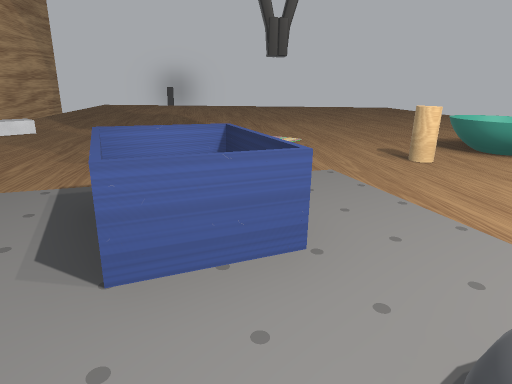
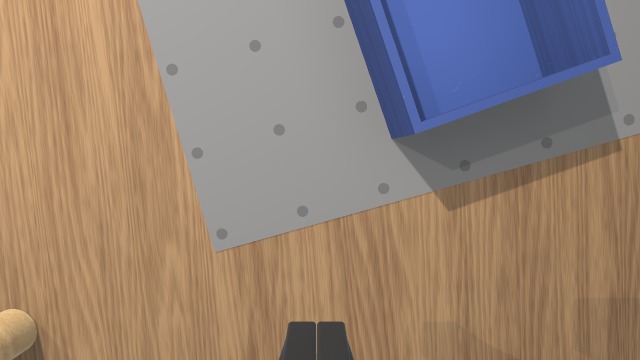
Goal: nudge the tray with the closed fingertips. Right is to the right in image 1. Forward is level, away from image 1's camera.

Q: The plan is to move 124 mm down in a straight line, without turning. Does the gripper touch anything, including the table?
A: Yes
